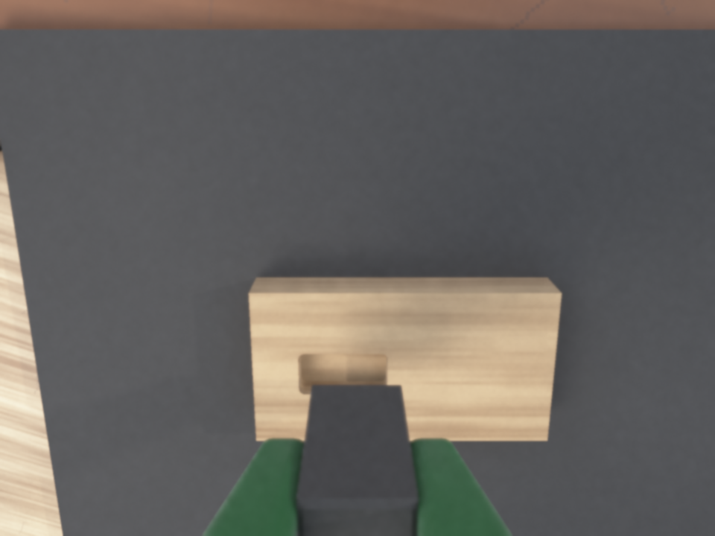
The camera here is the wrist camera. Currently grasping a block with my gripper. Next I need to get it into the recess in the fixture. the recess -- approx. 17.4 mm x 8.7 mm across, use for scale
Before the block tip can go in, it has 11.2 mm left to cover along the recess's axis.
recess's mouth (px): (343, 374)
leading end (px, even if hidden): (356, 400)
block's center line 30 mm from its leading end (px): (357, 509)
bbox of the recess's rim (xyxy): [297, 354, 387, 394]
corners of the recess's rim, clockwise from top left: (297, 354), (387, 354), (387, 394), (299, 394)
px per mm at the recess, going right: 5.1
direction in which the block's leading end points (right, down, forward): [0.00, -0.29, 0.96]
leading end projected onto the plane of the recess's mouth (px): (356, 372)
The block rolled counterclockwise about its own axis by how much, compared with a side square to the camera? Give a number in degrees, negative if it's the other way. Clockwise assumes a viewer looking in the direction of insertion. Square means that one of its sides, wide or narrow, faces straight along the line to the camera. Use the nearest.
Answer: -0.4
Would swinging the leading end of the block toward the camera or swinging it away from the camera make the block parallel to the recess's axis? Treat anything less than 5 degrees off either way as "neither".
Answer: neither
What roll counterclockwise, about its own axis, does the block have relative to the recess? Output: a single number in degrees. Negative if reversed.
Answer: 0.0
